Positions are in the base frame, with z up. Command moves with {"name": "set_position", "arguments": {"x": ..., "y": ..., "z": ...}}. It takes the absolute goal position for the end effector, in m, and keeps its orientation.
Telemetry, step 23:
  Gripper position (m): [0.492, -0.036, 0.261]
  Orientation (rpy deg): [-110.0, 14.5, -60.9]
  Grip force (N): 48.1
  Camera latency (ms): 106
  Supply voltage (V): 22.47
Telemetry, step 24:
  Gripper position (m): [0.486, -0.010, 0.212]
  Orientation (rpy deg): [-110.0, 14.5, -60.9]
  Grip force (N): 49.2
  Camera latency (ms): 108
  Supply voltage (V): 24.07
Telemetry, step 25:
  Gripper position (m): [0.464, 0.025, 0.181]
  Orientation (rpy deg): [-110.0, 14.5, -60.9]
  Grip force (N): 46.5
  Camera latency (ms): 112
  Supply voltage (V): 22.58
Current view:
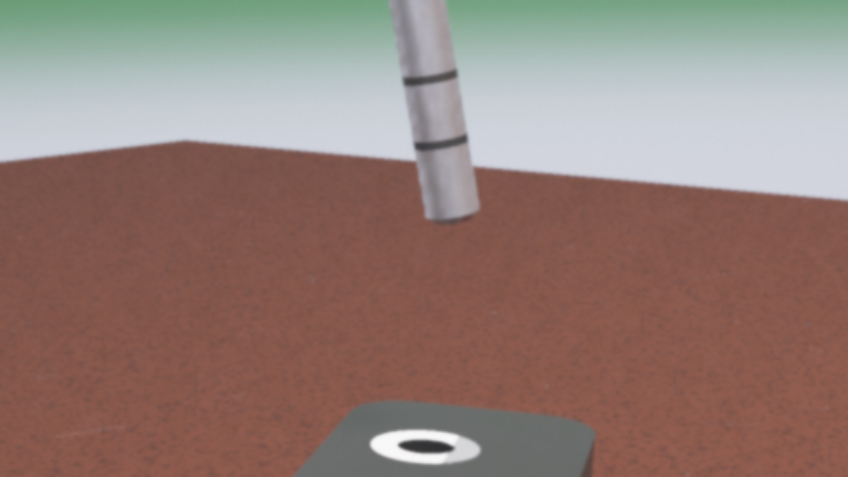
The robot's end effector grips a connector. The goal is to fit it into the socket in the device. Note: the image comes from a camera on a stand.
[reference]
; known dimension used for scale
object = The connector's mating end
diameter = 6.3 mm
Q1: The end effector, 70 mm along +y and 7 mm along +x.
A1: {"name": "set_position", "arguments": {"x": 0.471, "y": 0.095, "z": 0.181}}
